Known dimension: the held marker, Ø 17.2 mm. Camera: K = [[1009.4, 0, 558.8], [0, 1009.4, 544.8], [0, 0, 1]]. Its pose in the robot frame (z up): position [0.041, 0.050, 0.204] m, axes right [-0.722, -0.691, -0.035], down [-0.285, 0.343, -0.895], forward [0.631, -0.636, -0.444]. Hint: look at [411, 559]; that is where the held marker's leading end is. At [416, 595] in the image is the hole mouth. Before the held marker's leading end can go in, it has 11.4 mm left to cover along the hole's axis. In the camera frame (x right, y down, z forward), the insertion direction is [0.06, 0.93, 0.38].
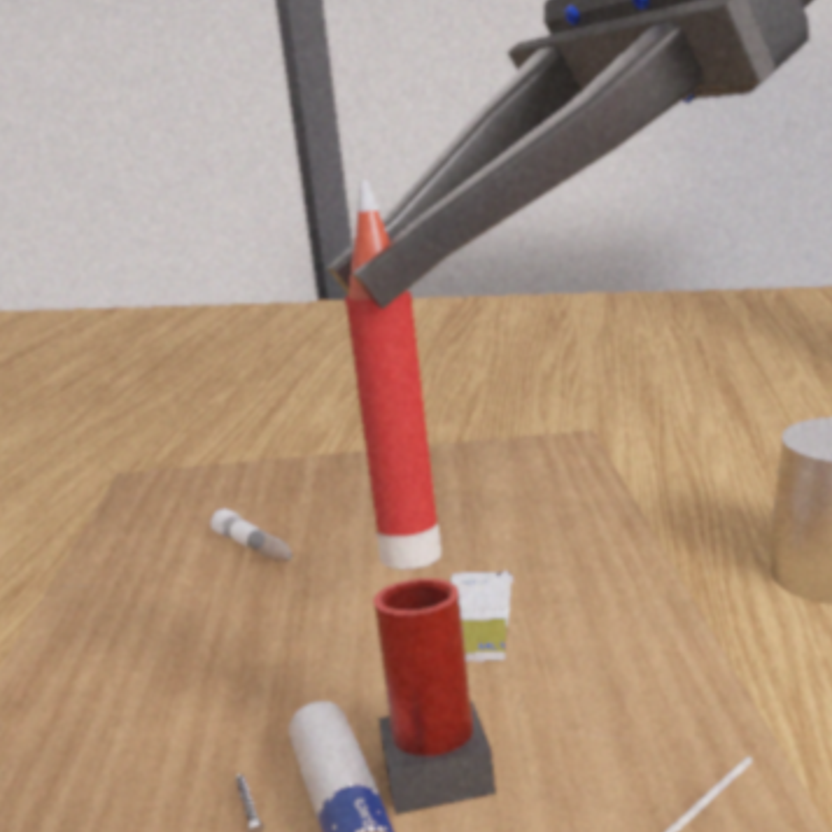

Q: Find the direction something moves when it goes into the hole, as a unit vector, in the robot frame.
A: [-0.07, 0.04, -1.00]
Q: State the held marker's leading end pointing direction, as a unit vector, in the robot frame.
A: [-0.07, 0.04, -1.00]
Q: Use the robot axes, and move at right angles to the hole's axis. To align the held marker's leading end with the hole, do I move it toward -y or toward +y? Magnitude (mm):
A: 0 mm
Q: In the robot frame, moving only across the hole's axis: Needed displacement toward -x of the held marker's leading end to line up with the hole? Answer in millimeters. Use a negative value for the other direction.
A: 0
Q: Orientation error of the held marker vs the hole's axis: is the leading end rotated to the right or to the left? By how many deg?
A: 0°
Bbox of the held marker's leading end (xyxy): [384, 549, 437, 570]
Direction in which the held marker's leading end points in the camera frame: [0.06, 0.93, 0.37]
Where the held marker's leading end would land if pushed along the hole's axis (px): [415, 595]
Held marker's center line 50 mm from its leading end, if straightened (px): [390, 388]
